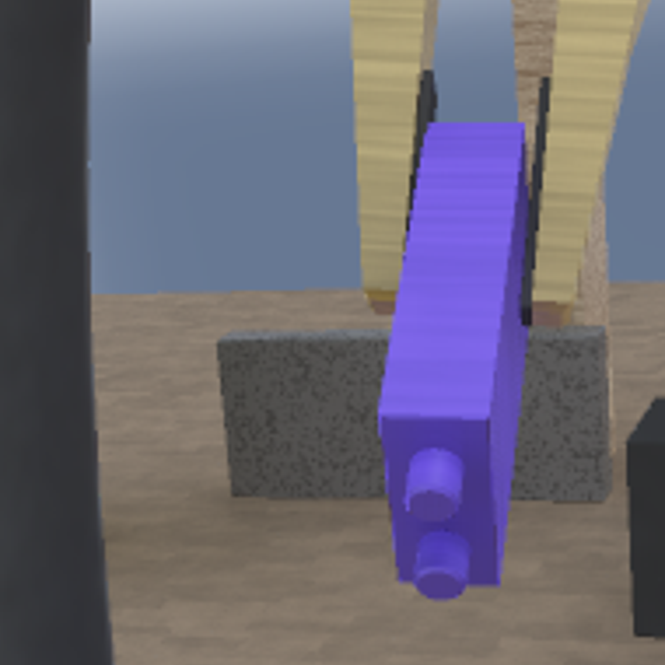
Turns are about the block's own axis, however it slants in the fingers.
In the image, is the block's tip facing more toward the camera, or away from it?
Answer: toward
